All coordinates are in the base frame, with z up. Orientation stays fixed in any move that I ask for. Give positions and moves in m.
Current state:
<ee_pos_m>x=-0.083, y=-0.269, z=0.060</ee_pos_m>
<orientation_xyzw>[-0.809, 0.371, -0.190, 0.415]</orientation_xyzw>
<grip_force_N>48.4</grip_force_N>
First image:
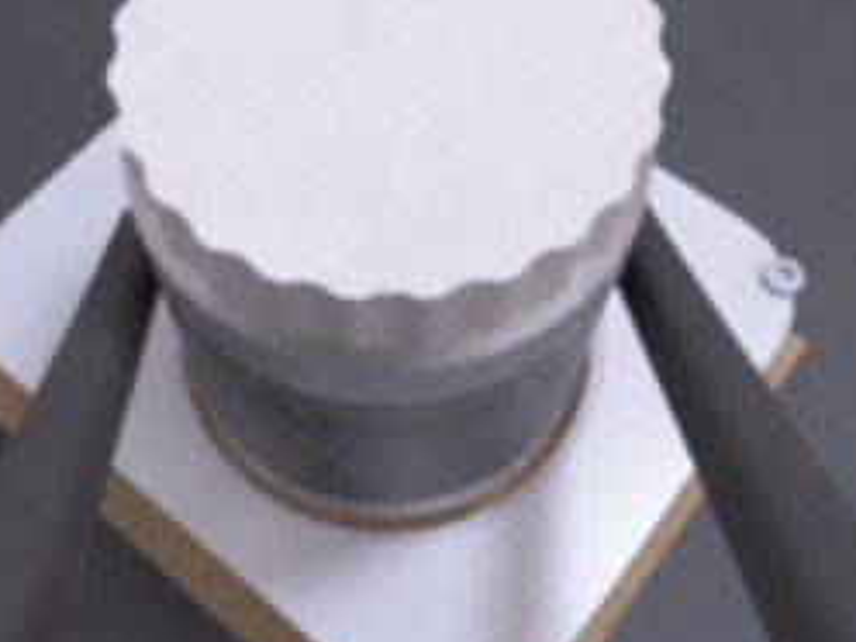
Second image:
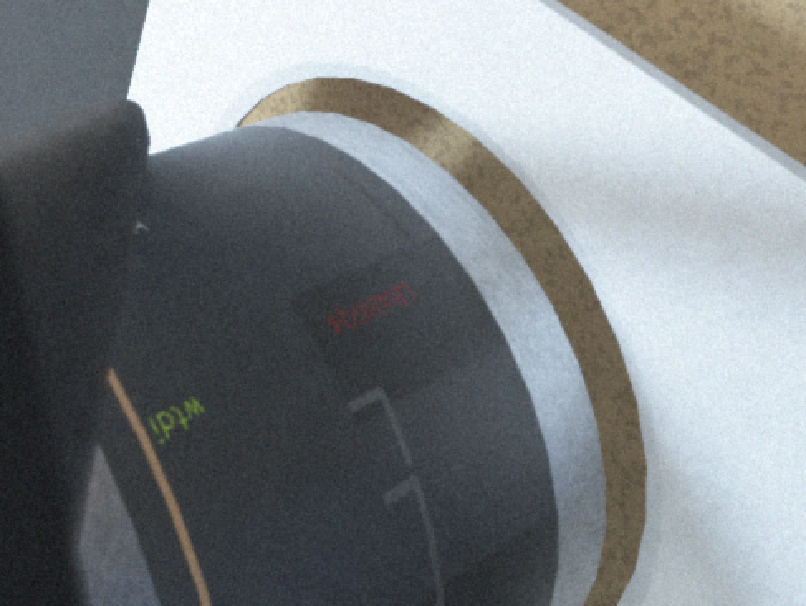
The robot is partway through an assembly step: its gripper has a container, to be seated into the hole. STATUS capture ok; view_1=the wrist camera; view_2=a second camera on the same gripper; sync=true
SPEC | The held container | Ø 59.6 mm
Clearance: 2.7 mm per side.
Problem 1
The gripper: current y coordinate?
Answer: -0.269
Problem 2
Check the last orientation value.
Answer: [-0.809, 0.371, -0.190, 0.415]
